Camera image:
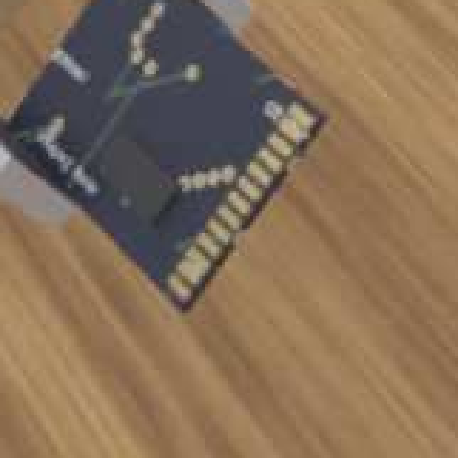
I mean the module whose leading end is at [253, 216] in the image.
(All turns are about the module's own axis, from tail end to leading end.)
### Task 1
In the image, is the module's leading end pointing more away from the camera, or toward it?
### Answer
toward
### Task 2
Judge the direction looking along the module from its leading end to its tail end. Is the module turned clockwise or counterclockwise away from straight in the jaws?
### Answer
counterclockwise
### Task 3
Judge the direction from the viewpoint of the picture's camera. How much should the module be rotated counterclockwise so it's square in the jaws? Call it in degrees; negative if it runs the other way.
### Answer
-12
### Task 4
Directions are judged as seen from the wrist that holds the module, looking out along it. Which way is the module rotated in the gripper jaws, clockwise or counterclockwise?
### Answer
clockwise
